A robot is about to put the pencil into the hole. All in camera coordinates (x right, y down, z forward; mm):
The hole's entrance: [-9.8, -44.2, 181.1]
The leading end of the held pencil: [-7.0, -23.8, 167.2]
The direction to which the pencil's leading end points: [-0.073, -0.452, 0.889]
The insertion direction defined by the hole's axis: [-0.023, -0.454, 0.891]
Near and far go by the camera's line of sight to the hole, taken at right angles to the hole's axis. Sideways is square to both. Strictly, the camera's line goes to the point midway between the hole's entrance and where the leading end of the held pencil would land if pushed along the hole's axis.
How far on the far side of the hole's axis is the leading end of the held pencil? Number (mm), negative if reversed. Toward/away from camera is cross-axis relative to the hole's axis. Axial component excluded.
11.6
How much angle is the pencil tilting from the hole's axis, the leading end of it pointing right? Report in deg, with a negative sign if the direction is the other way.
-3
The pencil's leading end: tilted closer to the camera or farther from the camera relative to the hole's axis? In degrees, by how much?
0 degrees
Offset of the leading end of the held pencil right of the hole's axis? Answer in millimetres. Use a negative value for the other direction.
3.4
